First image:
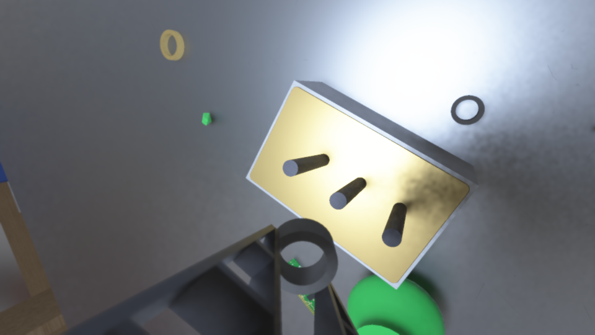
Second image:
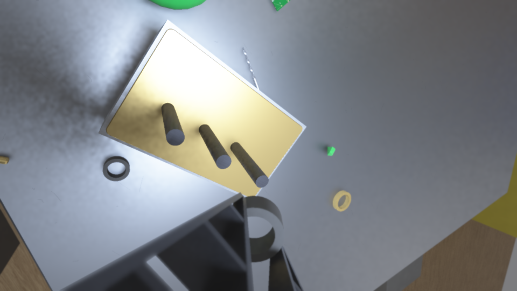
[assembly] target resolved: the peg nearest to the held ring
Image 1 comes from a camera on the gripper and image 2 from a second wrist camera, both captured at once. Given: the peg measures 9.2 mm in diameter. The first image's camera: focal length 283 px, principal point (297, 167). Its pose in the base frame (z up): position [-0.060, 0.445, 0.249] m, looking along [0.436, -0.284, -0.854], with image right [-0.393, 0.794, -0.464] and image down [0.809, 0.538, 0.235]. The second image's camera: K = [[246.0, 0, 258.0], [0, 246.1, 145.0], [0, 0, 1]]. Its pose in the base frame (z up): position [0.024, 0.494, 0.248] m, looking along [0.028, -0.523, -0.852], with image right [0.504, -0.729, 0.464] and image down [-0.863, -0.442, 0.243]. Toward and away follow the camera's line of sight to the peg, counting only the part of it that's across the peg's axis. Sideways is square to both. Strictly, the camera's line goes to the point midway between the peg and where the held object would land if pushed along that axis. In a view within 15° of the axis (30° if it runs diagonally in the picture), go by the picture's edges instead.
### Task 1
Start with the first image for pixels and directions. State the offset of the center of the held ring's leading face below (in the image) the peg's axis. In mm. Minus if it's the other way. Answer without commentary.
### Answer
+2.9
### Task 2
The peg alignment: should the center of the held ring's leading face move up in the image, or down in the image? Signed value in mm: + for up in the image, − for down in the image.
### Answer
+2.9
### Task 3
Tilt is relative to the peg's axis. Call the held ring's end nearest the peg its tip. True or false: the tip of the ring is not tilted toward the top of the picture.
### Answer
False
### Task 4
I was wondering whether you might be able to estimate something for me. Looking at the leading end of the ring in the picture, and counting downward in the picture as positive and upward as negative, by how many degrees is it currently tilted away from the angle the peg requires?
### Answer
-7°
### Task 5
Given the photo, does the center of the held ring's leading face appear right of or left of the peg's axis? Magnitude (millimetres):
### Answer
Right, 3.5 mm
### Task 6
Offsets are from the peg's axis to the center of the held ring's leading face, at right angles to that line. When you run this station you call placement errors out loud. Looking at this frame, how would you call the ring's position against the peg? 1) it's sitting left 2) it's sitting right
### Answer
2
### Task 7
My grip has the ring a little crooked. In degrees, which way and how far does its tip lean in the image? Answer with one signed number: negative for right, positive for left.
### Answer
23°
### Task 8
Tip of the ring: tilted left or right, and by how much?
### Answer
Left by 23°
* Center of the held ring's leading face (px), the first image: (301, 247)
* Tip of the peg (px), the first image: (337, 201)
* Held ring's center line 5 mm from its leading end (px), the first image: (302, 255)
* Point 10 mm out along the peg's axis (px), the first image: (332, 205)
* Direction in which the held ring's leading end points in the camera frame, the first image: [0.00, -0.24, 0.97]
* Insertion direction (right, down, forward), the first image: [0.40, -0.10, 0.91]
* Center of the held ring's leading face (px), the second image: (254, 220)
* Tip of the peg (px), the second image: (223, 162)
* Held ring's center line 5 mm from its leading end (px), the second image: (254, 228)
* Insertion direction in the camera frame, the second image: [-0.38, -0.38, 0.85]
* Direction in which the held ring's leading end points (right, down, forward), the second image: [0.00, -0.24, 0.97]
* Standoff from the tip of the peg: 56.8 mm
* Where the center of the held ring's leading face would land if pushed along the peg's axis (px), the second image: (218, 157)
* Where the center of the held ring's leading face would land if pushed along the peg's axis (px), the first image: (344, 207)
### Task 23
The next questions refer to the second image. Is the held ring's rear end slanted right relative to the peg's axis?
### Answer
No
